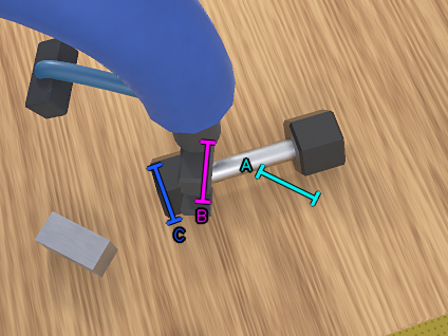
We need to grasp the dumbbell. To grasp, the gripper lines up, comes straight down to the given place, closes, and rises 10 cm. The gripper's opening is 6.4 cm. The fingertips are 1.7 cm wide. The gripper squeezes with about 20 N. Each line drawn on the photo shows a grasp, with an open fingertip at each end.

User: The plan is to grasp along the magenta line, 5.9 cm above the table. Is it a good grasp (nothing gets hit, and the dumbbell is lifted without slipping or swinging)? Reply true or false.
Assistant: false
